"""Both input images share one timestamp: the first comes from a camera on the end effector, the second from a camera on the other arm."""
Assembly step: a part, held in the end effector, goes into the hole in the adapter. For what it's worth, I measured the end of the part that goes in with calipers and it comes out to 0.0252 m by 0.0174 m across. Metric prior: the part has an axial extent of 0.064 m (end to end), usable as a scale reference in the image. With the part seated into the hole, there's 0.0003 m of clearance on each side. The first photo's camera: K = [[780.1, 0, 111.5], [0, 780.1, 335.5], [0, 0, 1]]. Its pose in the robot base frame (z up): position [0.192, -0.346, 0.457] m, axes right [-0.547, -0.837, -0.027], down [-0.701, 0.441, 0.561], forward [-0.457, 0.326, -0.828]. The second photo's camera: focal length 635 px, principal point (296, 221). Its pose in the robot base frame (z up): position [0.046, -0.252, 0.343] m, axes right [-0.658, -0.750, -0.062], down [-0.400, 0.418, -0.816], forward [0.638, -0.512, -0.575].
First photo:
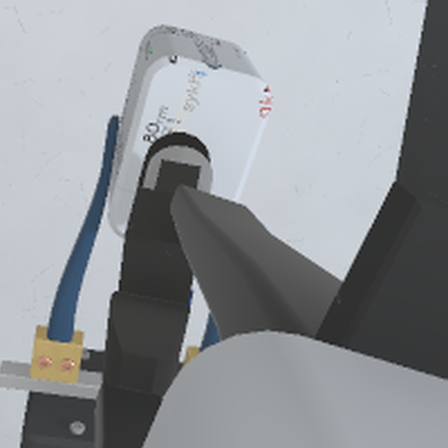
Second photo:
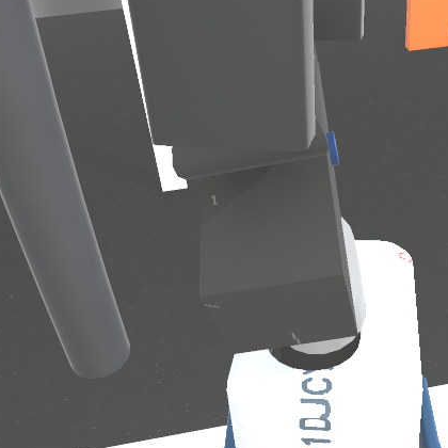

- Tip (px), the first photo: (178, 182)
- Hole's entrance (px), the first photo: (173, 178)
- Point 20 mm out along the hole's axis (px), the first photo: (177, 205)
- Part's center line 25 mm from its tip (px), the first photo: (164, 247)
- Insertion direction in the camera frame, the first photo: [0.01, -0.52, 0.85]
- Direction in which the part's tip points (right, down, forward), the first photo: [0.19, -0.77, 0.61]
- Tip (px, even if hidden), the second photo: (318, 296)
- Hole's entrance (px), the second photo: (314, 322)
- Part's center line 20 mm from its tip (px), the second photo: (300, 238)
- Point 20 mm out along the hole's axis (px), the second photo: (310, 237)
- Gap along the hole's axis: 5.7 mm
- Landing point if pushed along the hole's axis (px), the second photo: (319, 318)
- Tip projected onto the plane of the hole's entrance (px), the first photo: (177, 175)
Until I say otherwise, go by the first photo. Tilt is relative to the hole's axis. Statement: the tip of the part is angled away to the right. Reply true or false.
true
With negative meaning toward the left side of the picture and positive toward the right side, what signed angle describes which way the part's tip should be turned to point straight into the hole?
-15°
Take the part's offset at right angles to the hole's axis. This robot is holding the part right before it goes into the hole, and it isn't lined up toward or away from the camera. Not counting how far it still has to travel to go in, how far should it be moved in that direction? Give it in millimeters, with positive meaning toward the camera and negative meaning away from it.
-0.6 mm
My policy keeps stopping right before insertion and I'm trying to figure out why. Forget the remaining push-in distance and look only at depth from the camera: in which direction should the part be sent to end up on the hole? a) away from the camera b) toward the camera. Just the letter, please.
a
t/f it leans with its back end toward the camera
false
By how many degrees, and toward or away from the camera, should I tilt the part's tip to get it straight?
18 degrees, away from the camera.
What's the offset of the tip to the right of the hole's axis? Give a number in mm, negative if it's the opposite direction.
+1.3
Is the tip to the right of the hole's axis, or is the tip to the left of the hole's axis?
Right
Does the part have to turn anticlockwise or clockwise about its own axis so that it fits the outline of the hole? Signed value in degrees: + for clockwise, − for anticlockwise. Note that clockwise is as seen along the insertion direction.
+8
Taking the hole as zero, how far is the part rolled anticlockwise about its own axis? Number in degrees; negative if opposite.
+8
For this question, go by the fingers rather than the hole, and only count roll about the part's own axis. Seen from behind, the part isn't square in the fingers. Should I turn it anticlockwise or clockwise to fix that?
clockwise
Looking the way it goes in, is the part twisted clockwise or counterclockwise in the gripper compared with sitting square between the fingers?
It's twisted counterclockwise in the gripper.
